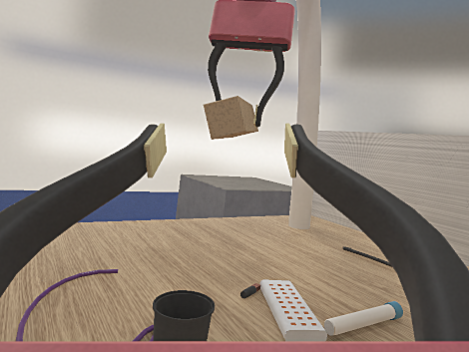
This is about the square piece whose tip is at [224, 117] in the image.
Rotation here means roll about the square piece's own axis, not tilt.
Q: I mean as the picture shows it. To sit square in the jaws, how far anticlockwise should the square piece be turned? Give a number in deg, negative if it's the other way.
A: -19

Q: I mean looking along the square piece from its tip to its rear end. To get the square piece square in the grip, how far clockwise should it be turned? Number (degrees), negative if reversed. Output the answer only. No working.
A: +19

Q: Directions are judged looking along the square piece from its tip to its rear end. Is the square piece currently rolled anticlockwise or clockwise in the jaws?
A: anticlockwise

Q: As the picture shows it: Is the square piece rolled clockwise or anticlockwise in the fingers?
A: anticlockwise
